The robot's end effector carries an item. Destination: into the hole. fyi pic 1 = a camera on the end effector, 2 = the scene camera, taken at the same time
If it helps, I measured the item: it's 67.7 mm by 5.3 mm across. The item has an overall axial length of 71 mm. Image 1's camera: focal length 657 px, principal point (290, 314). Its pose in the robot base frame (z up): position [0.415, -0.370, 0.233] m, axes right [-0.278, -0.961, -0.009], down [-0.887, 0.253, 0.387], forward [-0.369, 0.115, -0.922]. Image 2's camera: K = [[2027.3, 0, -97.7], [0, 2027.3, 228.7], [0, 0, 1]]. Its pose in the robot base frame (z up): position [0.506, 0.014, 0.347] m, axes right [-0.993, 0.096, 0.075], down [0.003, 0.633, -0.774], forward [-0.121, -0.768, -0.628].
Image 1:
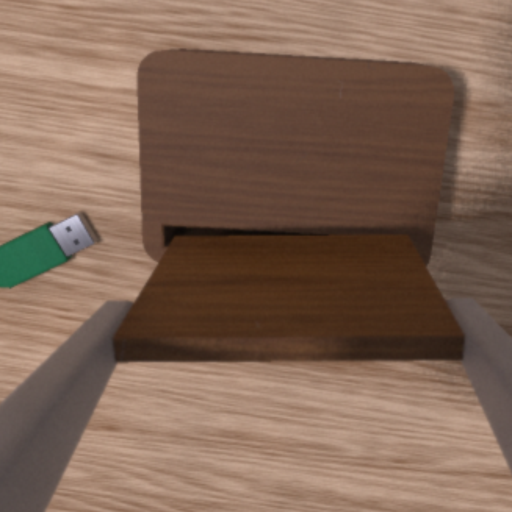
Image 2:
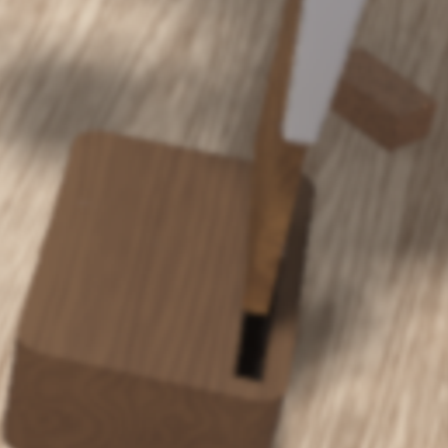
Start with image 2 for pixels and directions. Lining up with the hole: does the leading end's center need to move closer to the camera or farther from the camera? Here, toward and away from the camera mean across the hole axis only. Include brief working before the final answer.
Image 2: leading end at (260, 222), hole at (263, 285)
Image 1: leading end at (291, 244), hole at (273, 242)
Let g be the gap along the axis, d the offset away from image 2's camera, and s the offset to the right in image 2
s ≈ -4.3 mm
In image 2 it looks 14.5 mm out along the axis: 0.78 g + 0.63 d = 14.5
In image 1 it looks 5.1 mm across the axis (right is positive): 1.0 d + 0.02 s = 5.1
Solving: g = 14.4 mm, d = 5.2 mm
=> closer
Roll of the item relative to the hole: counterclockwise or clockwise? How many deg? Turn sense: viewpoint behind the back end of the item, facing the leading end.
4 degrees counterclockwise
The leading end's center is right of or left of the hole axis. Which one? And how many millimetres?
4.3 mm left
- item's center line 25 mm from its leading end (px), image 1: (290, 272)
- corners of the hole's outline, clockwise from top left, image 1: (163, 225), (384, 238), (382, 258), (163, 246)
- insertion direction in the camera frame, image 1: [0.01, -0.39, 0.92]
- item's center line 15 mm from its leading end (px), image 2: (271, 172)
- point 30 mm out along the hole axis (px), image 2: (287, 187)
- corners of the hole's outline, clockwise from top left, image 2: (263, 198), (290, 204), (263, 381), (233, 375)
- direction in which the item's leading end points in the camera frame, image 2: [-0.07, 0.77, 0.63]
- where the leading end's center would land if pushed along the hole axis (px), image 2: (249, 268)
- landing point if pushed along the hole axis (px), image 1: (291, 230)
